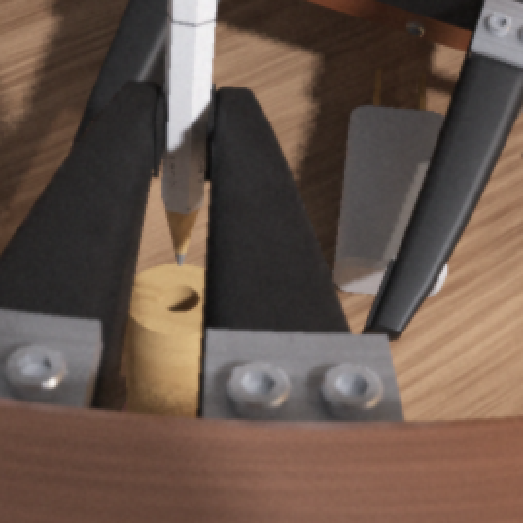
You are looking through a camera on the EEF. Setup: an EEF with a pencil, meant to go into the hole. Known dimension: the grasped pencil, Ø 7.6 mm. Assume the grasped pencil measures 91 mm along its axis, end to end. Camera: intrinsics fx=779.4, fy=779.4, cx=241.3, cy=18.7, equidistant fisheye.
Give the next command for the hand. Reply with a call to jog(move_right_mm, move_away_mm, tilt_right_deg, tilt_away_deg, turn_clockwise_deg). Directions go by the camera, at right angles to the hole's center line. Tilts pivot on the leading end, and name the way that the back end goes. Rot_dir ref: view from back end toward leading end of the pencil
jog(0.0, 0.0, 0, 0, 0)

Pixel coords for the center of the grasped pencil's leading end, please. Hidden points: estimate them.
(179, 265)

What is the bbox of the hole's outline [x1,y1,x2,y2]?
[157, 284, 199, 312]

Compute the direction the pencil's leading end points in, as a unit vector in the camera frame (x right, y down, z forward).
[-0.07, 0.93, 0.37]

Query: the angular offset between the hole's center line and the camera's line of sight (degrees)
48

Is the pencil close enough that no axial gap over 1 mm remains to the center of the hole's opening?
no

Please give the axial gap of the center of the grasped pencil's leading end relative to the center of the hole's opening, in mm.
8.2

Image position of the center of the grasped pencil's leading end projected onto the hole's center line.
(179, 265)

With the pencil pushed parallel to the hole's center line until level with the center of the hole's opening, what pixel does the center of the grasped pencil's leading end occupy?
(178, 297)
